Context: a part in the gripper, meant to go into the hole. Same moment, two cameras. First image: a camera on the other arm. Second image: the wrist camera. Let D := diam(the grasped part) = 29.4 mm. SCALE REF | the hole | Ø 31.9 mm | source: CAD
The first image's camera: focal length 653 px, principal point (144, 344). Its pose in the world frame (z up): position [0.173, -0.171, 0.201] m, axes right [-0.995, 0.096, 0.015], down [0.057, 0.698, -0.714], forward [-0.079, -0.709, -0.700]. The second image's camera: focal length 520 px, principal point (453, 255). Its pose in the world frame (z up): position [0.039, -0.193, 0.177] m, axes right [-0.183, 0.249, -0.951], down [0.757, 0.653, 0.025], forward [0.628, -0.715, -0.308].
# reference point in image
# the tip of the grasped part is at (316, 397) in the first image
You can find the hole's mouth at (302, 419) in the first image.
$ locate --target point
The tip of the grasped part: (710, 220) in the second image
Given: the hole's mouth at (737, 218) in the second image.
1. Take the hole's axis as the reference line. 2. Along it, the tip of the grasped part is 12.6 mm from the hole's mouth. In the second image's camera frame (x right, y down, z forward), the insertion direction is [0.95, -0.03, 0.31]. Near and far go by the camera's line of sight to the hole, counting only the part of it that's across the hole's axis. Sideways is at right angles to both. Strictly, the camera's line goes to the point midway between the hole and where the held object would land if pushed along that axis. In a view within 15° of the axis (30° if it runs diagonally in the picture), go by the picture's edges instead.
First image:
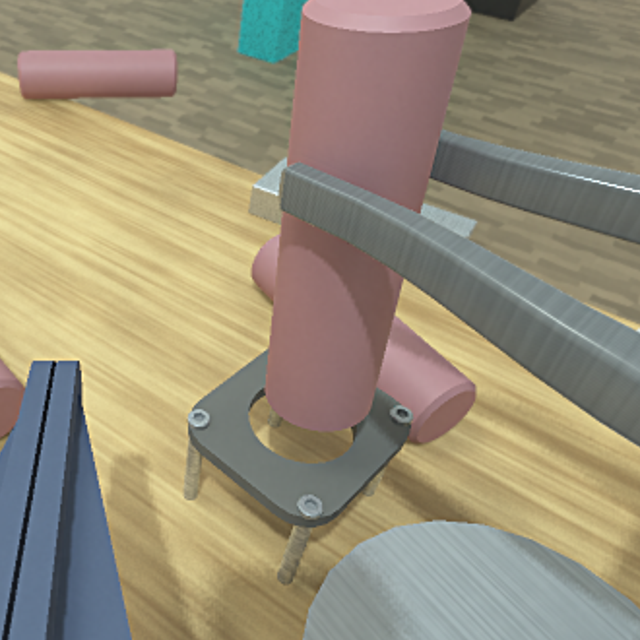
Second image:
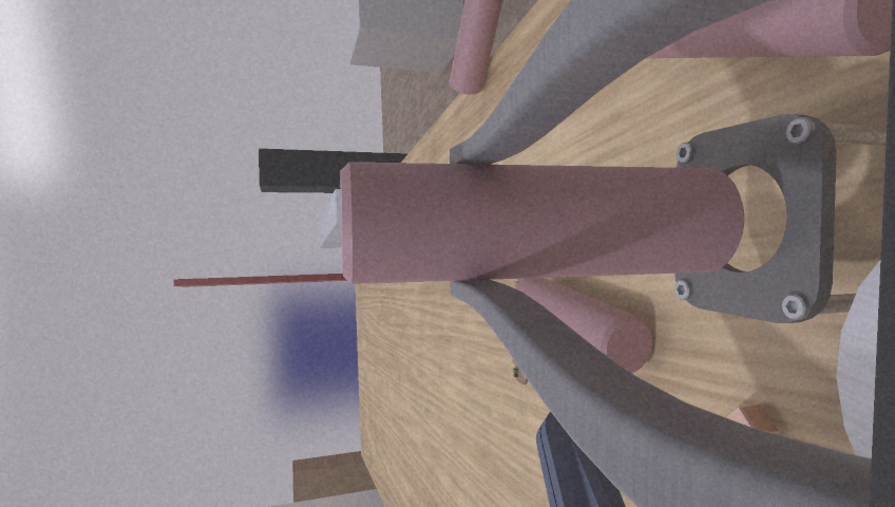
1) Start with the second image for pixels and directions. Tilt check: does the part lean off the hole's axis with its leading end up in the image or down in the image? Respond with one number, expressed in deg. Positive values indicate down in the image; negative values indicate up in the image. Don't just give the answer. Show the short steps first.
Leading end at (710, 220)
50 mm back along its center line: (545, 221)
If it were straight, that would be at (553, 221)
The difference has a component of 0.5 px down in the image
At about 3.87 px/mm, that's 0.5 / 3.87 = 0.1 mm
Its tail end leans asin(0.1 / 50) = 0° that way
Answer: 0
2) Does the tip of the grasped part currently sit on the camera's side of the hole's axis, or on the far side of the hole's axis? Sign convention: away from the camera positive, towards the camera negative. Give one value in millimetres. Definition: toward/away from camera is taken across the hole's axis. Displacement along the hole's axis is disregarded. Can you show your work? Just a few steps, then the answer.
The second image: leading end at (710, 220), hole at (737, 218)
The first image: leading end at (316, 397), hole at (302, 419)
Let g be the gap along the axis, d the offset away from the second image's camera, and s the offset downward in the second image
s ≈ 0.4 mm
In the second image it looks 6.7 mm out along the axis: 0.69 g + 0.73 d = 6.7
In the first image it looks 2.2 mm across the axis (right is positive): -0.9 d - 0.43 s = 2.2
Solving: g = 12.5 mm, d = -2.6 mm
Answer: -2.6
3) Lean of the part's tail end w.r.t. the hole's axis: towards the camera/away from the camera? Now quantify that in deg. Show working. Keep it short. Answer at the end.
If it were straight, the part would be seen about 46° from end-on
It's seen about 51° from end-on
Its tail end leans 51 - 46 = 5° away from the camera, so its leading end points towards the camera
Answer: 5° away
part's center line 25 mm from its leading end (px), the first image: (328, 328)
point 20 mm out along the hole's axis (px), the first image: (315, 373)
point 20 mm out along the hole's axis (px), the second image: (682, 219)
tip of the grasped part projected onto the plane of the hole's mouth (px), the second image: (745, 220)
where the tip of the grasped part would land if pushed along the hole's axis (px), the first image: (308, 425)
